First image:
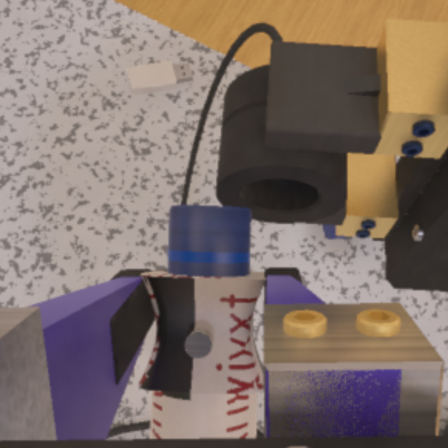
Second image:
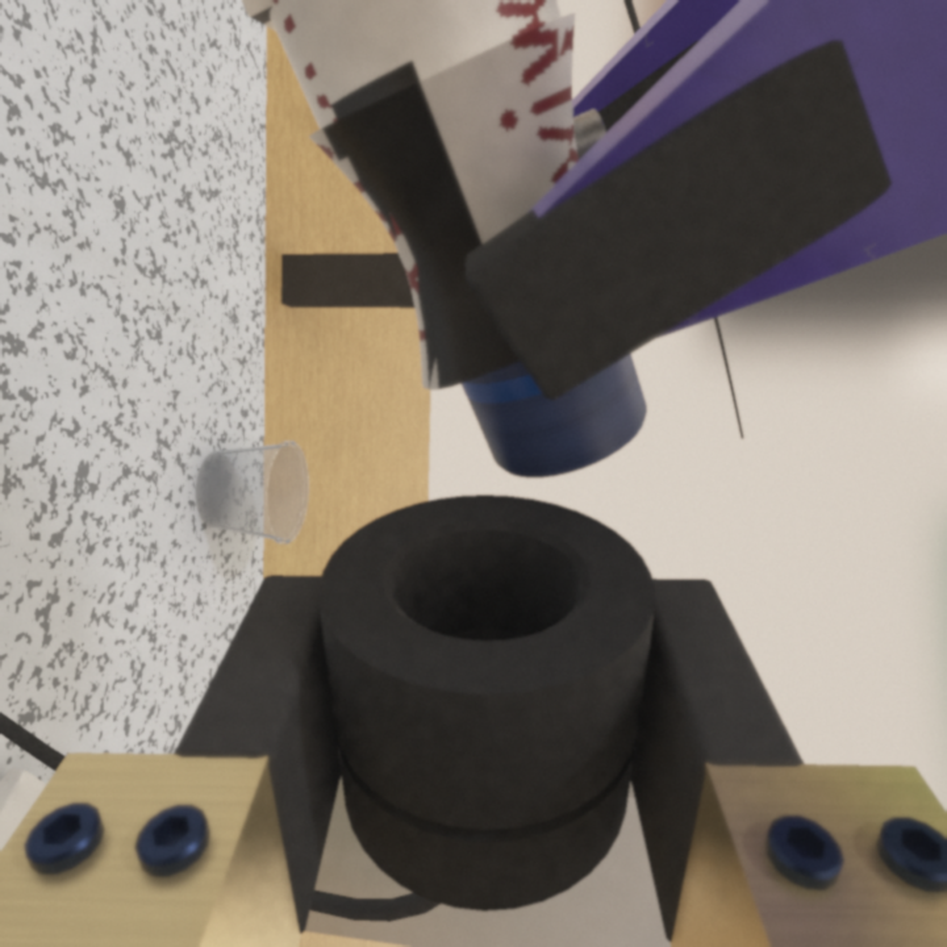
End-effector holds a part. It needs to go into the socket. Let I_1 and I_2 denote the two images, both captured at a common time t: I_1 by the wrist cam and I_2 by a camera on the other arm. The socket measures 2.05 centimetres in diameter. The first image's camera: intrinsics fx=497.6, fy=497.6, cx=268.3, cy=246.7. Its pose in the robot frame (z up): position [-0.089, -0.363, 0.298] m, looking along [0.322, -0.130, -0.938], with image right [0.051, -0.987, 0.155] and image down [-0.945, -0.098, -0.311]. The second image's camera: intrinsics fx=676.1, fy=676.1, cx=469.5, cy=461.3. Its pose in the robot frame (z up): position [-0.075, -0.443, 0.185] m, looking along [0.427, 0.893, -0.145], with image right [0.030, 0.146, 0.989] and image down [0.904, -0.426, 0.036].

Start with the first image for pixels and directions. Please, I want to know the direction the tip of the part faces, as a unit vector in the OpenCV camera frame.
[0.03, -1.00, -0.02]
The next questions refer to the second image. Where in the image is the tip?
(569, 435)
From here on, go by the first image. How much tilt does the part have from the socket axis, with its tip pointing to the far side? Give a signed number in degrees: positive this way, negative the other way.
-21
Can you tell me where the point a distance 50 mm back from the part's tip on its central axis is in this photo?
(204, 410)
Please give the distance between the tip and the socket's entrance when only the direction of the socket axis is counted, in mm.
9 mm
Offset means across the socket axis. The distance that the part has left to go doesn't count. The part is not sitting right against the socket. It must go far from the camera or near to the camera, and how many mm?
Far from the camera, by 10 mm.
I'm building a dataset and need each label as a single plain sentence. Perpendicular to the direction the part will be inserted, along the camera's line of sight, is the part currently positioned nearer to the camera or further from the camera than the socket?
It is positioned nearer to the camera.
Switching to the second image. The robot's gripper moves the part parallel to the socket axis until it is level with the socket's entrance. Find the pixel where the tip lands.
(566, 496)
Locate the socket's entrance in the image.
(486, 572)
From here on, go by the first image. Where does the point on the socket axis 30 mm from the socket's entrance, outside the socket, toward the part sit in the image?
(276, 306)
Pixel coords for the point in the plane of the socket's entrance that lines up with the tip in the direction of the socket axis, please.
(213, 175)
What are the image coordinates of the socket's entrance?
(281, 198)
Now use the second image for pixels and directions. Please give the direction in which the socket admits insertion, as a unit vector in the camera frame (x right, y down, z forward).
[0.01, 0.90, 0.43]
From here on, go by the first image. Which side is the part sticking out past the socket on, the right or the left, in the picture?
left
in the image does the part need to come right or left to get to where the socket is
right
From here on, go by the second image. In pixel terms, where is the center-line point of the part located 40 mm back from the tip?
(446, 100)
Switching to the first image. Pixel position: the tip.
(210, 207)
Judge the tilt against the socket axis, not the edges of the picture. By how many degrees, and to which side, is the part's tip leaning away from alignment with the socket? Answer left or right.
2 degrees, left
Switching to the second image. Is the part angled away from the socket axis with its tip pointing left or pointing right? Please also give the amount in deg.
right, 21°
